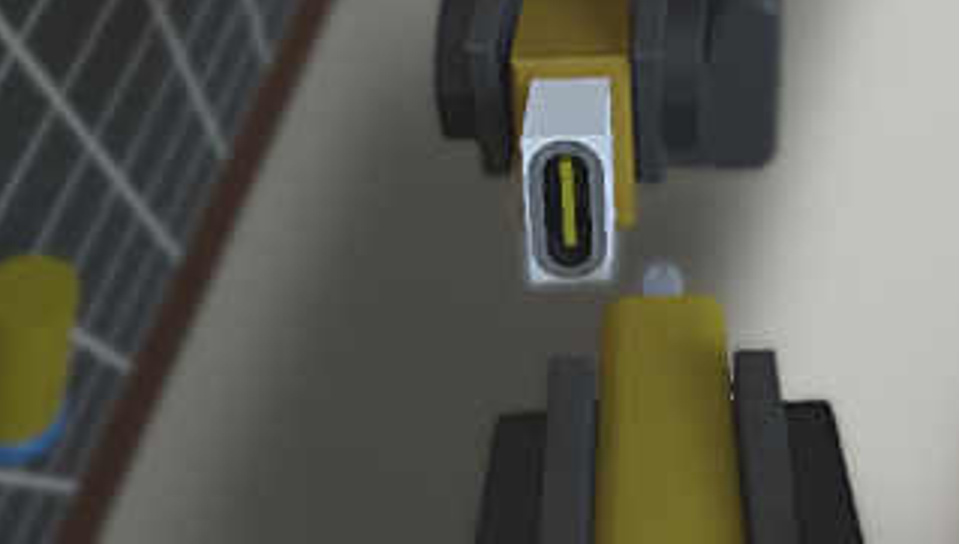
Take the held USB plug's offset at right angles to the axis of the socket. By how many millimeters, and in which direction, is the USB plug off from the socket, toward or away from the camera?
6.1 mm away from the camera
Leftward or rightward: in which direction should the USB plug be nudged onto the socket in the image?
Leftward
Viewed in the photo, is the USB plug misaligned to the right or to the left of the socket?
Right
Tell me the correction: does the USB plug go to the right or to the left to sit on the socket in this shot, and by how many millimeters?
To the left, 6.7 millimeters
